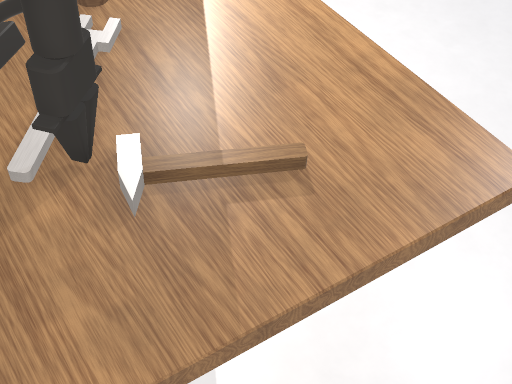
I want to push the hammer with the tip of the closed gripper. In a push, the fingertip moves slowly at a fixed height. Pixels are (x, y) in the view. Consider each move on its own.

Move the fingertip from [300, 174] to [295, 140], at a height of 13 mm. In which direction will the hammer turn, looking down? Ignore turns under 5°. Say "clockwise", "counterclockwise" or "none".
counterclockwise

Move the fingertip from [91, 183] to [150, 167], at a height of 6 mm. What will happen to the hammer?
It slides along with almost no turn.

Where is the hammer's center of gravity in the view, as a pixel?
[140, 167]

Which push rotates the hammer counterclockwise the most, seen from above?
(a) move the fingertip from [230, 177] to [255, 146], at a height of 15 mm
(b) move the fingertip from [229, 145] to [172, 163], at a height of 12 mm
(a)
